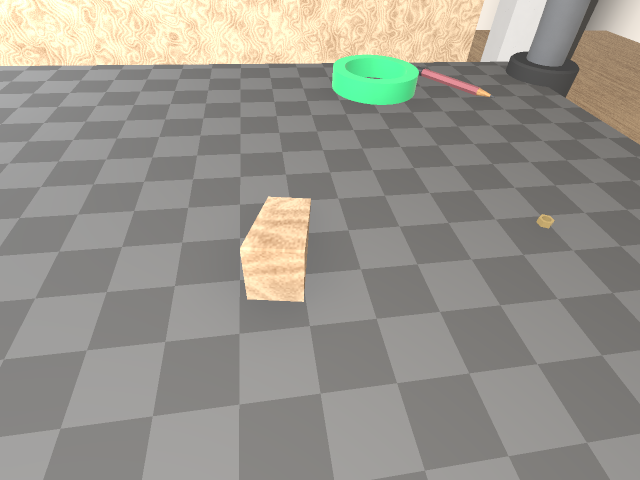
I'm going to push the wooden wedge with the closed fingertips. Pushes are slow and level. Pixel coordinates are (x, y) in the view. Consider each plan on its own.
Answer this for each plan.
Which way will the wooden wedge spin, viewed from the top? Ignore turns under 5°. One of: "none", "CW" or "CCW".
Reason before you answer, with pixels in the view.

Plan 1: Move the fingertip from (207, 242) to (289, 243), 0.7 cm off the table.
Center of mass: (280, 242)
Looking along the push, its line passes 0.7 cm left of the center of mass.
Pushing on the left turns it clockwise.
Answer: CW

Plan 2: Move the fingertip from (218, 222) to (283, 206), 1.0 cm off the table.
Center of mass: (280, 242)
Looking along the push, its line passes 3.9 cm left of the center of mass.
Pushing on the left turns it clockwise.
Answer: CW

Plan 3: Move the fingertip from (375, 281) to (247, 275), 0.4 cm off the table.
Center of mass: (280, 242)
Looking along the push, its line passes 2.0 cm left of the center of mass.
Pushing on the left turns it clockwise.
Answer: CW
